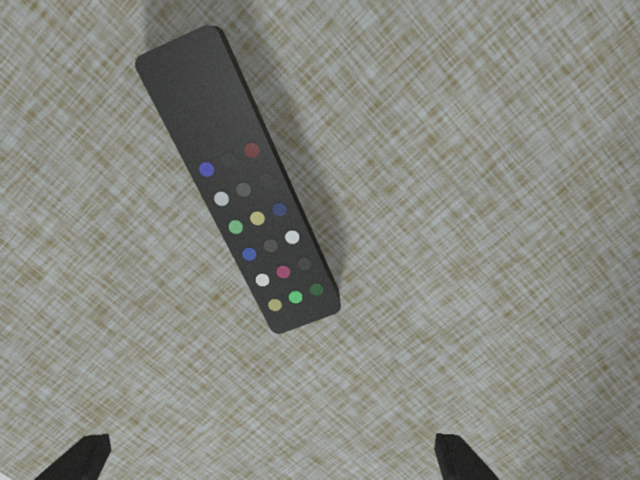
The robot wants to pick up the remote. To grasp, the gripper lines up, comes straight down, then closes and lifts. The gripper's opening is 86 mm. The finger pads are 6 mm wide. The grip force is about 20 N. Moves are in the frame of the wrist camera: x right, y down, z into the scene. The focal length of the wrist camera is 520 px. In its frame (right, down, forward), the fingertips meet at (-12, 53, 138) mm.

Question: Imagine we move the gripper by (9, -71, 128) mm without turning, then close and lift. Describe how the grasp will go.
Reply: A finger hits the remote on the way in.

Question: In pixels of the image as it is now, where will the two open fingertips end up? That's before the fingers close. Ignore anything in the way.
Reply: (228, 205) and (396, 205)

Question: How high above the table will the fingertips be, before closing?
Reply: 9 mm

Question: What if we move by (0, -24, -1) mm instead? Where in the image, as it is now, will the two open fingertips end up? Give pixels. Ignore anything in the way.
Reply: (108, 352) and (435, 352)

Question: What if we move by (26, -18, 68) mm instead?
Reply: (245, 330) and (461, 330)

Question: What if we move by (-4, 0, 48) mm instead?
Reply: (152, 389) and (393, 389)

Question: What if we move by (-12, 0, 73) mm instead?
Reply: (153, 371) and (365, 371)

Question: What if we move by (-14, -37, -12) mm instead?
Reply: (35, 307) and (389, 308)

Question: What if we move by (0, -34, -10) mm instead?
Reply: (94, 316) and (443, 317)
